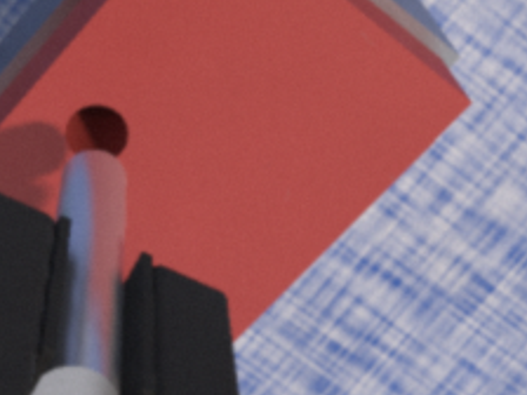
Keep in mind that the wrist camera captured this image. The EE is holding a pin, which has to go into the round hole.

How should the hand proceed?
It's lined up and straight, so push it straight in.
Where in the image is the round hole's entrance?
(96, 134)
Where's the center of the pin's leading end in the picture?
(93, 179)
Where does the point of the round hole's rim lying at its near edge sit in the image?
(99, 104)
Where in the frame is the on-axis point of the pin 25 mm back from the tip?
(86, 263)
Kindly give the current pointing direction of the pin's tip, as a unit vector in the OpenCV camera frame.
[0.01, -0.30, 0.95]
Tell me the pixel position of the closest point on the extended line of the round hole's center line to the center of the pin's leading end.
(92, 180)
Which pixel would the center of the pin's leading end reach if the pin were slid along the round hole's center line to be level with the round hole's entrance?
(98, 133)
